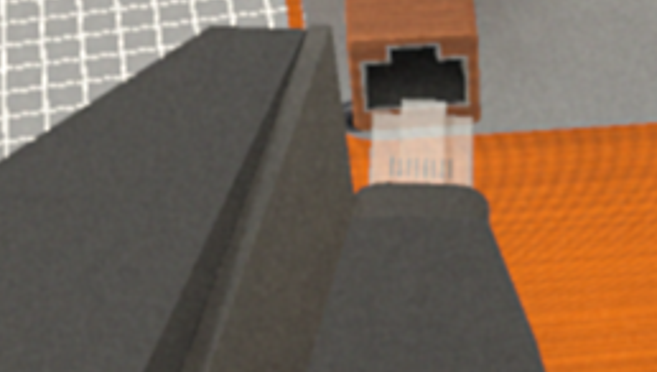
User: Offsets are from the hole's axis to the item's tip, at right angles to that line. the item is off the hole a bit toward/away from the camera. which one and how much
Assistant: toward, 0.7 mm
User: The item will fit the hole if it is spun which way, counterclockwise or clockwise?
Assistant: counterclockwise
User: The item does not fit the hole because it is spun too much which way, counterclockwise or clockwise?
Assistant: clockwise
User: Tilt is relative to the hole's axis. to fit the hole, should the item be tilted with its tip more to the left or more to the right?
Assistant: left
